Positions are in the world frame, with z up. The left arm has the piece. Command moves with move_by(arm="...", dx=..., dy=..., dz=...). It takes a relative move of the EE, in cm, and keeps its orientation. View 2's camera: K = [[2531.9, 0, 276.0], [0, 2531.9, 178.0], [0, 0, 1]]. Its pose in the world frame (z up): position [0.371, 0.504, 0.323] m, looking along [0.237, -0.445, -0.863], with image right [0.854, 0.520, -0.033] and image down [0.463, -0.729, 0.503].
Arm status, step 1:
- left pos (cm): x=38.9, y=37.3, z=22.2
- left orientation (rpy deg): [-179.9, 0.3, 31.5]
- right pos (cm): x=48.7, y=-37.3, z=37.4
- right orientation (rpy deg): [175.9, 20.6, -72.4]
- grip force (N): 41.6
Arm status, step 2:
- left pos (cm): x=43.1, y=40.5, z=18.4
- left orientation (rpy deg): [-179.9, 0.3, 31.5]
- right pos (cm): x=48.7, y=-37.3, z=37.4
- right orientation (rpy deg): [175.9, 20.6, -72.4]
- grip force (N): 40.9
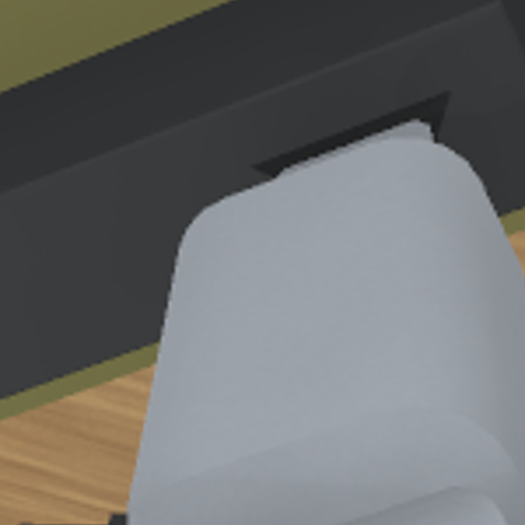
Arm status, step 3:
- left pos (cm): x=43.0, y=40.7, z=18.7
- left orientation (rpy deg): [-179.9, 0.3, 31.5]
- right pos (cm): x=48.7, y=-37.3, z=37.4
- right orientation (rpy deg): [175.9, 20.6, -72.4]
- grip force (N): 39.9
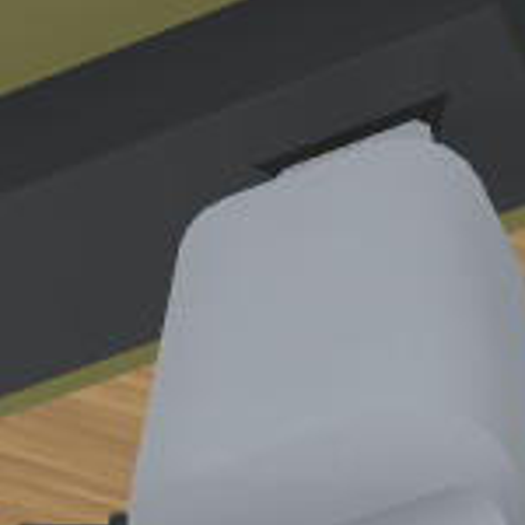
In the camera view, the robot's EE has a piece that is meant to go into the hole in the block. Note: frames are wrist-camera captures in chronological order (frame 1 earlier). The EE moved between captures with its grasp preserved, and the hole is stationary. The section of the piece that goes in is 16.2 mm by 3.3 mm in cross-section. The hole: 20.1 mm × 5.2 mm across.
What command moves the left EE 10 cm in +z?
move_by(arm="left", dx=0.0, dy=0.0, dz=10.0)
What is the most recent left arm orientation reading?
[-179.9, 0.3, 31.5]
